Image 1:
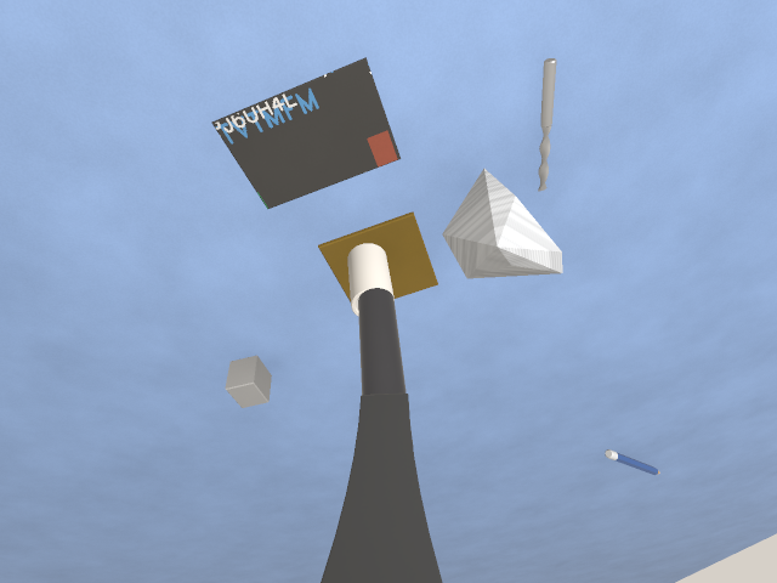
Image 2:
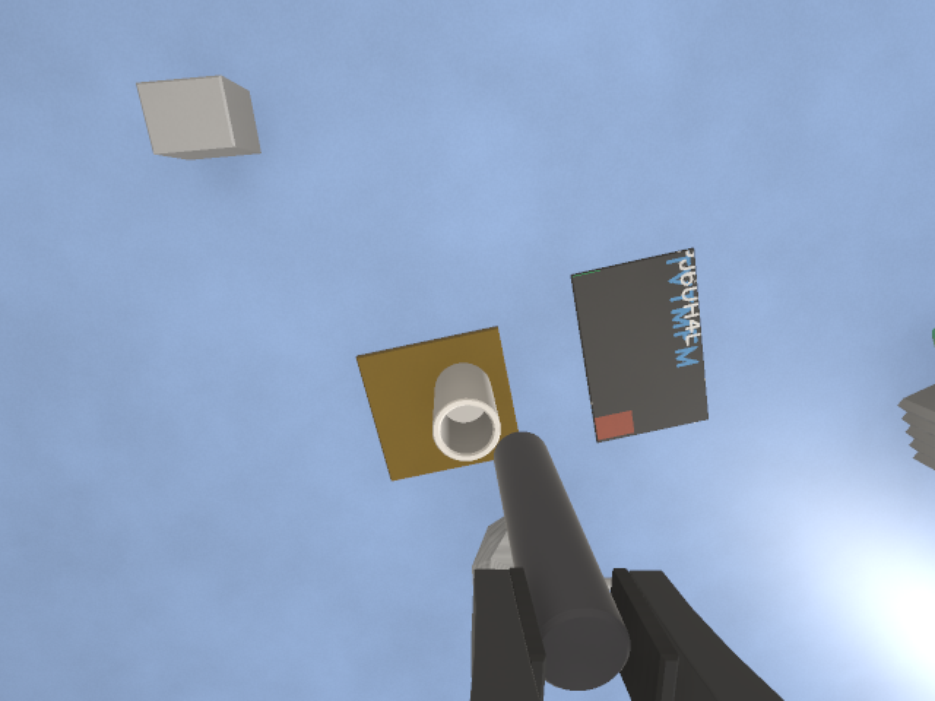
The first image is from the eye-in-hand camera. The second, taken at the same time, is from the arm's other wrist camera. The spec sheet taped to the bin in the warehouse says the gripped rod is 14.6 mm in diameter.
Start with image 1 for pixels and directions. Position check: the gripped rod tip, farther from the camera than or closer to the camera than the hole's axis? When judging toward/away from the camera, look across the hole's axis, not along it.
Closer
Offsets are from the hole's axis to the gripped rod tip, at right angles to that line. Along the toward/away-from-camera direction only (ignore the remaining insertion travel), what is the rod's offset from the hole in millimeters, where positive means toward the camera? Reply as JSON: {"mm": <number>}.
{"mm": 14.0}
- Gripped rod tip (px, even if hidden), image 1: (376, 299)
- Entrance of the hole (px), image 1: (373, 305)
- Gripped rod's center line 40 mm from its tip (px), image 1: (383, 383)
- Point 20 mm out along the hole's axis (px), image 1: (377, 339)
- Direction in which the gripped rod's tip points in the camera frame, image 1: [-0.08, -0.69, 0.72]
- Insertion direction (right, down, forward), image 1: [-0.12, -0.68, 0.72]
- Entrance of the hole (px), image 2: (466, 430)
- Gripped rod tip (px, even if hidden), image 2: (520, 455)
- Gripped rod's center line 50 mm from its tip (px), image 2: (561, 586)
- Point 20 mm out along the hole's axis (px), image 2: (469, 465)
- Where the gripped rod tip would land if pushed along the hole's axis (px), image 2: (515, 436)
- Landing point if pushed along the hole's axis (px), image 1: (373, 281)
